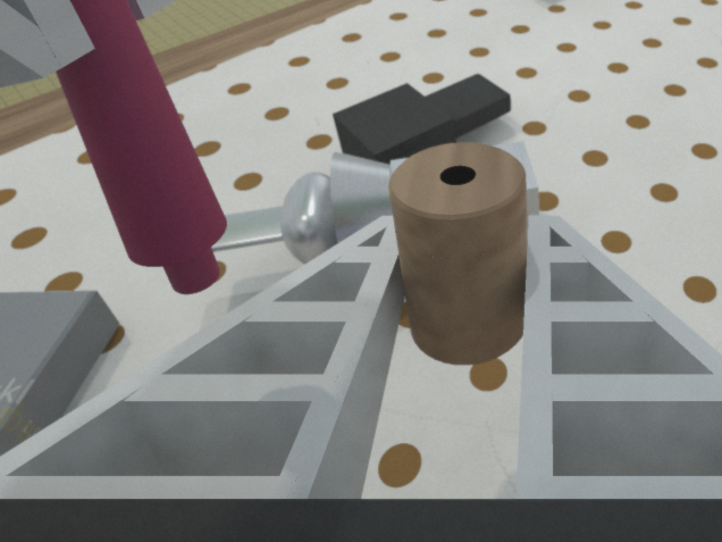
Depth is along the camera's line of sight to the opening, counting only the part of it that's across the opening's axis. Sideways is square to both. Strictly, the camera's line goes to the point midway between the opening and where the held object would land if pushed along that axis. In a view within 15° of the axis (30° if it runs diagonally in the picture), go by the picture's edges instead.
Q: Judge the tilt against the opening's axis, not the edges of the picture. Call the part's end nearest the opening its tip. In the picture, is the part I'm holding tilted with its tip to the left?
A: No
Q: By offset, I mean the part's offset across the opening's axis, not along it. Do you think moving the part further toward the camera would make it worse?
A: Yes
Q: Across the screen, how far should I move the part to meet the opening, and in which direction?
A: 27 mm to the right
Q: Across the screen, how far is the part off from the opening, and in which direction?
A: 27 mm to the left
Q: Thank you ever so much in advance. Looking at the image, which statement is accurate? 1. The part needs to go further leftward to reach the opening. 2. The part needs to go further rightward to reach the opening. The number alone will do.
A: 2
